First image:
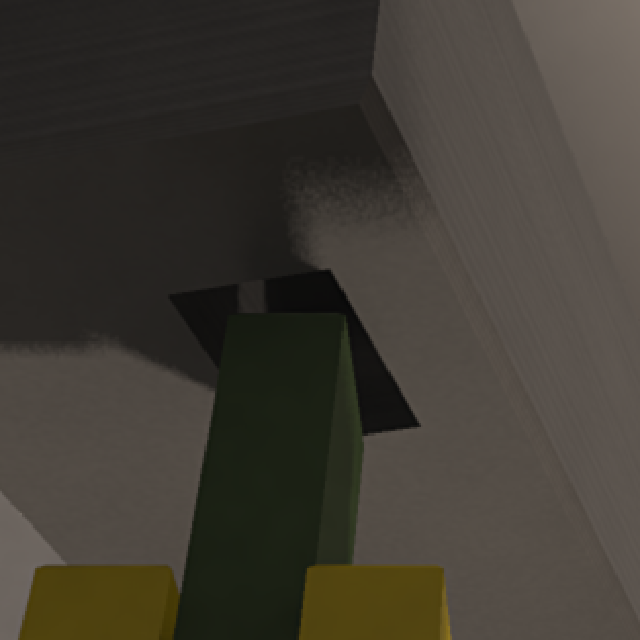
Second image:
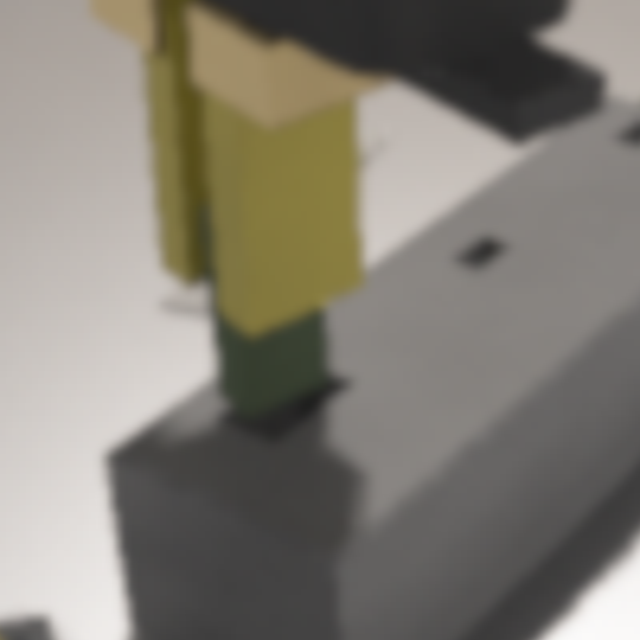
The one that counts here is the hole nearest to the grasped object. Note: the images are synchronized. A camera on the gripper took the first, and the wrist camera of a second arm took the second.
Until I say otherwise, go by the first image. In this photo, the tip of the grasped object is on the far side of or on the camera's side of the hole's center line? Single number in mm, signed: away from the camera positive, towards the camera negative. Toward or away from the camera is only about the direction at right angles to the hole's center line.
-1.7

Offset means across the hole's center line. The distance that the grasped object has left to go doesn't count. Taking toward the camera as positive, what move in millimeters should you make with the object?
-1.7 mm

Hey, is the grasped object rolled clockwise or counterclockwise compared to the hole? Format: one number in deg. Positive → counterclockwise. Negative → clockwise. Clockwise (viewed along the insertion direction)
-15

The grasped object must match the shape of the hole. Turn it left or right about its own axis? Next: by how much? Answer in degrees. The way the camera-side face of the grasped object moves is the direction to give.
15° left
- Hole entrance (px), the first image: [299, 364]
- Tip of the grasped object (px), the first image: [300, 373]
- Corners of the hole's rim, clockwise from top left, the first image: [166, 295], [330, 268], [421, 427], [272, 449]
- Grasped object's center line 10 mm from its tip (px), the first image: [284, 494]
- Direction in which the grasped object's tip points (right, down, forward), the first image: [0.00, -0.70, 0.72]
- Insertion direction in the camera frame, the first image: [0.00, -0.70, 0.71]
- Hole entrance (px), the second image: [285, 399]
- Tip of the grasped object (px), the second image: [274, 391]
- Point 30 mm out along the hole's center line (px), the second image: [275, 237]
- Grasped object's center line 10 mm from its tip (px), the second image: [270, 339]
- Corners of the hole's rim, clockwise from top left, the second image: [214, 416], [296, 357], [355, 382], [274, 444]
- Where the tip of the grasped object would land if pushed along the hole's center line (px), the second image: [275, 402]
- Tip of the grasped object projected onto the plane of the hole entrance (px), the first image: [303, 350]

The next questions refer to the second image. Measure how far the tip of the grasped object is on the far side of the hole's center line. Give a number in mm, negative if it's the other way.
-0.6
